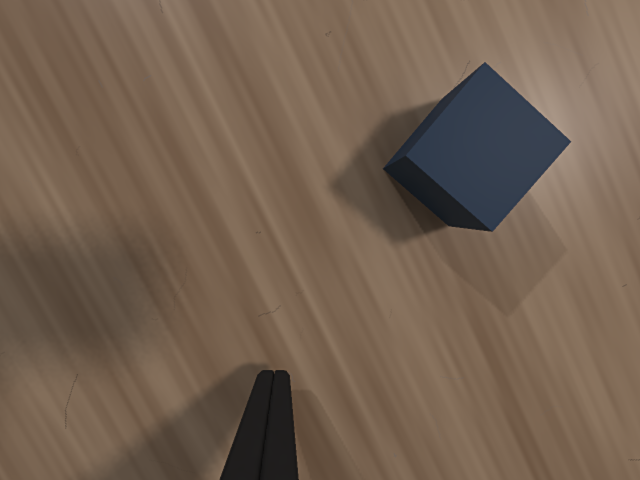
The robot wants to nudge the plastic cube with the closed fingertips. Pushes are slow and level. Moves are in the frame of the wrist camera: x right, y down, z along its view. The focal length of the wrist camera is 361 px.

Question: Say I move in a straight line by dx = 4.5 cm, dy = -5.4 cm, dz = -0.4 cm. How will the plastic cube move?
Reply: It slides along with almost no turn.
